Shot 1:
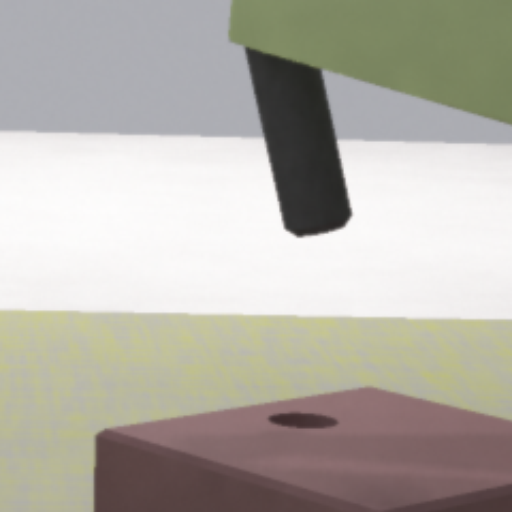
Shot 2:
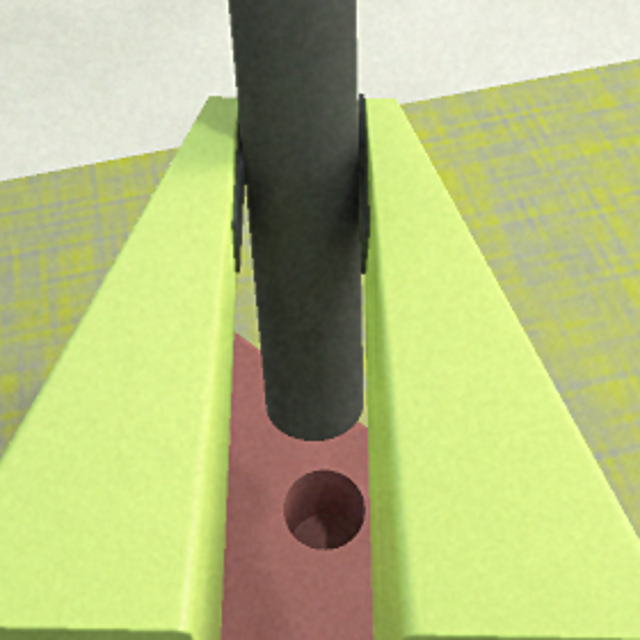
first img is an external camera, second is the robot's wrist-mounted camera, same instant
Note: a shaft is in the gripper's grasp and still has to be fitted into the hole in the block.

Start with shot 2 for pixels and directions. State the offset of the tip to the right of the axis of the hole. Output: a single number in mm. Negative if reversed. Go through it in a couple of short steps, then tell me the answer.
Tip at (315, 412), hole at (324, 508)
Gap along the axis ≈ 38.8 mm
Pushed straight in, it lands at (321, 522)
Its miss has a component of 3.7 px left
Scale that way ≈ 5.76 px/mm
Offset = 3.7 / 5.76 = 0.6 mm
Answer: -0.6
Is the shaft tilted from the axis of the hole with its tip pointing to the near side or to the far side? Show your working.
If it were straight, the shaft would be seen about 28° from end-on
It's seen about 42° from end-on
Its upper end leans 42 - 28 = 14° to the far side, so its tip points to the near side
Answer: Near side
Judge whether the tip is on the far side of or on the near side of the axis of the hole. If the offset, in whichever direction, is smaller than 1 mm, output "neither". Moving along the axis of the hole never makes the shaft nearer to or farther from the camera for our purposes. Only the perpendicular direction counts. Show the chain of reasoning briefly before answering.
Shot 2: tip at (315, 412), hole at (324, 508)
Shot 1: tip at (320, 231), hole at (303, 420)
Let g be the gap along the axis, d the offset away from shot 2's camera, and s the offset to the right in shot 2
s ≈ -0.6 mm
In shot 2 it looks 13.2 mm out along the axis: 0.39 g + 0.92 d = 13.2
In shot 1 it looks 37.7 mm out along the axis: 0.98 g + 0.01 d + 0.22 s = 37.7
Solving: g = 38.6 mm, d = -2.0 mm
Answer: Near side
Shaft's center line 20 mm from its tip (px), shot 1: (299, 134)
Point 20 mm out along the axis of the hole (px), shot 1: (306, 323)
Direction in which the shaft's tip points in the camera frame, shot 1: [0.22, 0.98, 0.04]
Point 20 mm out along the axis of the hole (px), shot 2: (321, 456)
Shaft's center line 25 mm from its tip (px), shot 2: (307, 280)
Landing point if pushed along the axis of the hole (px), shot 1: (314, 421)
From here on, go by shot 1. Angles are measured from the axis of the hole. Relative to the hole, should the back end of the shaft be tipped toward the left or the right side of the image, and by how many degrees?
Toward the right side, 14 degrees
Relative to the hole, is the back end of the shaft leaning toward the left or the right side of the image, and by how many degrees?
Toward the left side, 14 degrees
